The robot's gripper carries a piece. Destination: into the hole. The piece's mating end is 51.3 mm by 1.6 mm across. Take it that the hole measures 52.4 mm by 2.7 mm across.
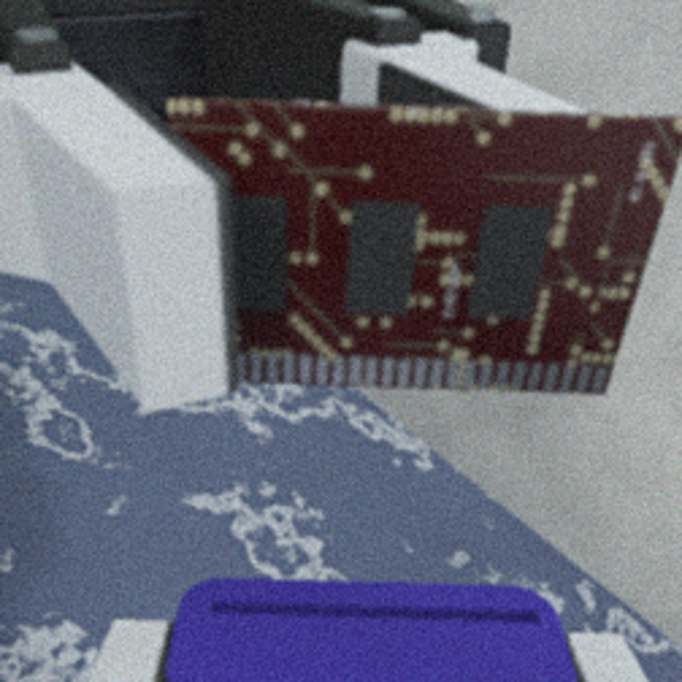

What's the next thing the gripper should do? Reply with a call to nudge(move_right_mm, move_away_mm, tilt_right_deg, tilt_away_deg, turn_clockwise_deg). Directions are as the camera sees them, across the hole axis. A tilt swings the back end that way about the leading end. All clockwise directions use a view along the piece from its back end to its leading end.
nudge(0.1, 0.0, 0, 0, 0)
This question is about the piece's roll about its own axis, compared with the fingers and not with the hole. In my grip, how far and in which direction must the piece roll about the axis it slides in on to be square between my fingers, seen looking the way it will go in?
27° counterclockwise
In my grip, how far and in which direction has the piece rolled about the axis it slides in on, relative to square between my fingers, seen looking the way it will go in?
27° clockwise
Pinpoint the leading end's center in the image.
[398, 385]
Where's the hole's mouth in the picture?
[374, 611]
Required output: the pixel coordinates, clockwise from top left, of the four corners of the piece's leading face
[198, 375], [597, 389], [600, 395], [197, 382]
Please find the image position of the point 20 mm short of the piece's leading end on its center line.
[418, 217]
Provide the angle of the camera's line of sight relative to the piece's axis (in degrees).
61
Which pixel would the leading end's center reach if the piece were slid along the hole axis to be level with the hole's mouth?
[373, 611]
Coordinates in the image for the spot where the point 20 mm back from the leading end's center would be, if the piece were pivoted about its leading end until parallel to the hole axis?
[417, 217]
